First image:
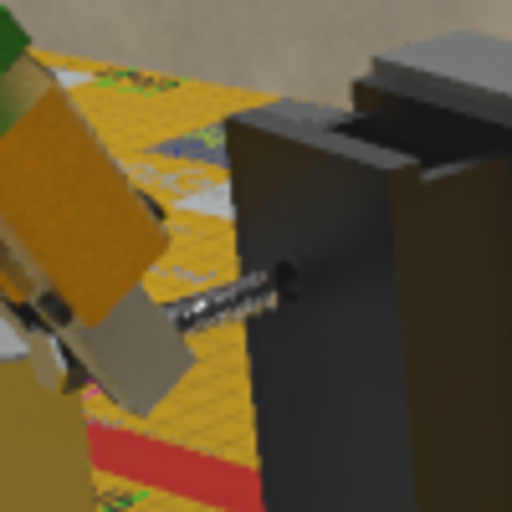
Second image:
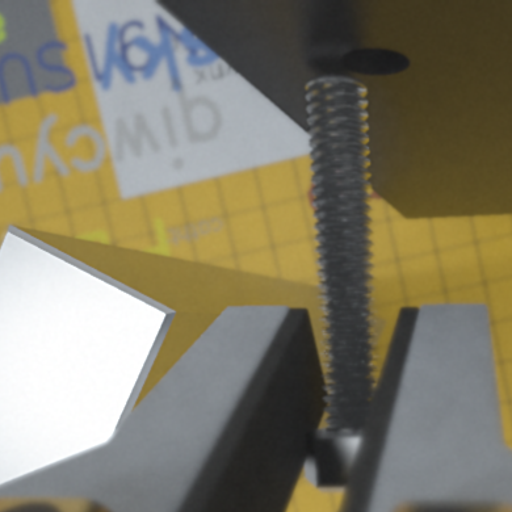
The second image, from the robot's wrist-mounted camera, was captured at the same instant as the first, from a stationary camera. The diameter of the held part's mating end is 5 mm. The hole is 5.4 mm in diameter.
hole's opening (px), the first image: (287,280)
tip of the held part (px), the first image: (267,290)
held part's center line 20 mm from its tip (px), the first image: (133,333)
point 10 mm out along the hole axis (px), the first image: (221,302)
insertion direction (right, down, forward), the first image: [0.82, -0.28, 0.50]
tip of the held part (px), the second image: (335,84)
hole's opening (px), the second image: (375,62)
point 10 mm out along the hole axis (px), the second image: (381,194)
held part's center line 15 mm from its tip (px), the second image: (345,272)
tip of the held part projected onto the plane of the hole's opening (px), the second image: (335,74)
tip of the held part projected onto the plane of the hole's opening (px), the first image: (272,288)
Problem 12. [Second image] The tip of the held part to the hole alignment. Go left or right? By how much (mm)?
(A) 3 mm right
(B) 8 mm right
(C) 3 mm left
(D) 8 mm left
A
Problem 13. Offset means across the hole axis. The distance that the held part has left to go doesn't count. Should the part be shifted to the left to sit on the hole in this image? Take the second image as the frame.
No
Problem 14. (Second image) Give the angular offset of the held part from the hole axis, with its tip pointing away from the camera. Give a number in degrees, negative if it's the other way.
0
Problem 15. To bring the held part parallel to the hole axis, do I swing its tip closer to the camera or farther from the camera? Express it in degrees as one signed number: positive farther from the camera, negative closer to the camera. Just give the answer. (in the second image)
0
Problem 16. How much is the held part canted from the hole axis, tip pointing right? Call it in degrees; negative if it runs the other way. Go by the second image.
0
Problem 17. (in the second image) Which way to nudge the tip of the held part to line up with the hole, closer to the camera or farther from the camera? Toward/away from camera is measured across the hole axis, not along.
closer
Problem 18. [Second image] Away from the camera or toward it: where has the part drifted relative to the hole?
Away from it
